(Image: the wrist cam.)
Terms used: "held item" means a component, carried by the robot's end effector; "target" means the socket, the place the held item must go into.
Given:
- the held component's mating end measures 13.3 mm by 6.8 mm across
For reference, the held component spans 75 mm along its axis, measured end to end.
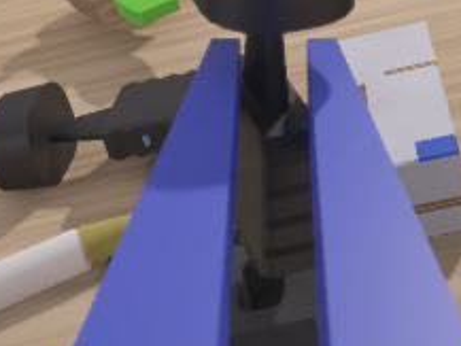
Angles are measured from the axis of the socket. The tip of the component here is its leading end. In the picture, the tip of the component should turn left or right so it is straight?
right
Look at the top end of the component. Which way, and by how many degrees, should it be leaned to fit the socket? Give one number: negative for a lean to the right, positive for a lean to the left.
+14°
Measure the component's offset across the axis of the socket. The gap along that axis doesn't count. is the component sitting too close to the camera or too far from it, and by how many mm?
too far from the camera, 2 mm
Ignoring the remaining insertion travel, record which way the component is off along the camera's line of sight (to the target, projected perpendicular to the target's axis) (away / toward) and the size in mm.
Away, 2 mm
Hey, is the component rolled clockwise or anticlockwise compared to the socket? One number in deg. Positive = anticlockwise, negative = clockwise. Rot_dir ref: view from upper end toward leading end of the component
+20
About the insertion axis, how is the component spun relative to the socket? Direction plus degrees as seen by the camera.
CCW 20°
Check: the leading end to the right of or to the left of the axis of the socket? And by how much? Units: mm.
right, 2 mm
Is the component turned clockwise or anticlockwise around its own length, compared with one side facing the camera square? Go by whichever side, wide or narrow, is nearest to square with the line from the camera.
anticlockwise
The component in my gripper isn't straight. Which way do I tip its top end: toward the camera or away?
Away from the camera.
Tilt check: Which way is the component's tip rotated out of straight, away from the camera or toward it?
The tip is rotated 7° away from the camera.
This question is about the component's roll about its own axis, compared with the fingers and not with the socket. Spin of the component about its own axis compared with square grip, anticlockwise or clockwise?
anticlockwise
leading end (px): [266, 257]
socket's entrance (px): [261, 281]
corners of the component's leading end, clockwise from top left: [240, 241], [270, 234], [292, 274], [261, 282]
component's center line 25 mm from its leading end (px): [265, 153]
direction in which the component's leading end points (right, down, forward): [0.00, 0.90, 0.43]
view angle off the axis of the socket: 53°
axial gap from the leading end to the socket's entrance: 4 mm
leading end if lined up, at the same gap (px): [256, 266]
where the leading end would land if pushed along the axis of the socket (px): [271, 273]
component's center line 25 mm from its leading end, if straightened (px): [231, 151]
